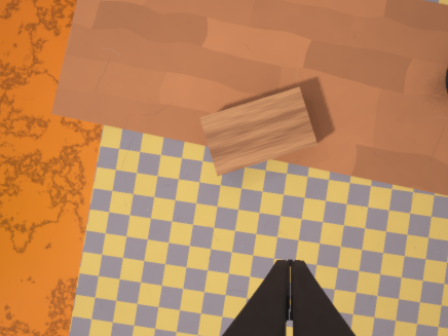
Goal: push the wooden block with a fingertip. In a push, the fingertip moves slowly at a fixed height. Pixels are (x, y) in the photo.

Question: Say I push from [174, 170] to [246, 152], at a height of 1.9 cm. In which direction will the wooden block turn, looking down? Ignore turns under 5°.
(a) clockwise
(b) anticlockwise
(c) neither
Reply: b
